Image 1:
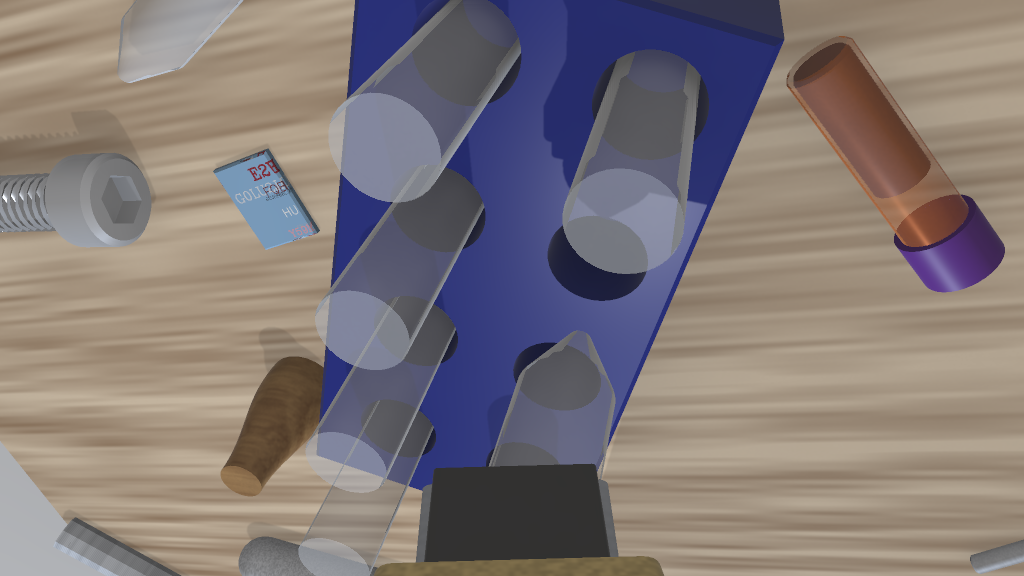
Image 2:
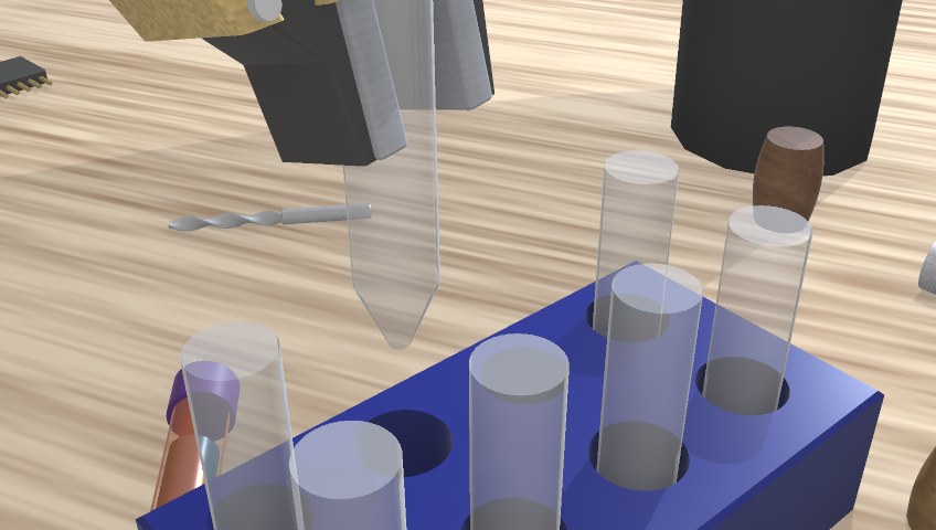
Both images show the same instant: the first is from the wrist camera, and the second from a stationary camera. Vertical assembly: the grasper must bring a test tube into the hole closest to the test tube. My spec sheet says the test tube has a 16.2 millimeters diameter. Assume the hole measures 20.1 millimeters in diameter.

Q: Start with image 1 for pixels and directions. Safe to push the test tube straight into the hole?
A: Yes. It's lined up and straight, so push it straight in.

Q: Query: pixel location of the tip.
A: (579, 339)

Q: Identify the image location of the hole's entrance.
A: (597, 259)

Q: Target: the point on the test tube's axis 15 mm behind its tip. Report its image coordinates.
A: (564, 397)

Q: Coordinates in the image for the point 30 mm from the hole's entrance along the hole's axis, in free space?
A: (571, 355)

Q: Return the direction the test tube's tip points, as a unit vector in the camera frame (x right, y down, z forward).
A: [0.23, -0.57, 0.79]

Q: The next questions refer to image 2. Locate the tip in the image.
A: (399, 343)

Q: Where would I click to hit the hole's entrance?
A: (403, 442)

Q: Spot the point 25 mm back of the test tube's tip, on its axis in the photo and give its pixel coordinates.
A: (393, 231)

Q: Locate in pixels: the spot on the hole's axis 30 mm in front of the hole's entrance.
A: (396, 322)

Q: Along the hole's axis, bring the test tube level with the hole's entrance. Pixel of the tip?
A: (404, 438)

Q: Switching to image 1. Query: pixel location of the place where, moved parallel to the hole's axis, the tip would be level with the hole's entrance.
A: (599, 264)
